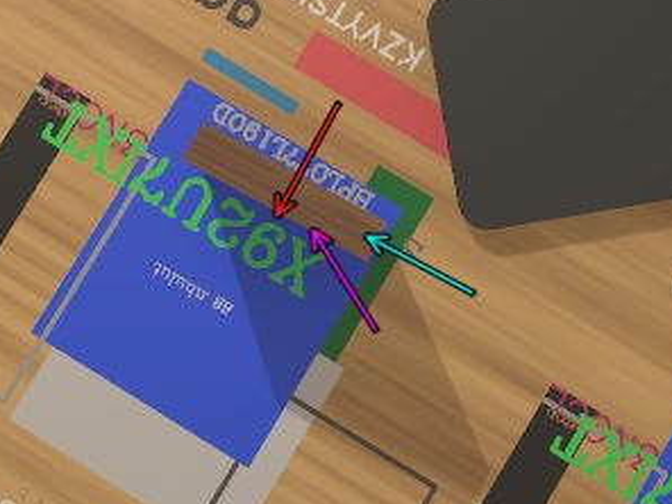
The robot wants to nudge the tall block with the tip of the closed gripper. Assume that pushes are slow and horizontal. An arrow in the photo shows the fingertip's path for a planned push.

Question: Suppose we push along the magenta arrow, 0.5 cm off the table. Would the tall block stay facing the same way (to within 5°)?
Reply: No.
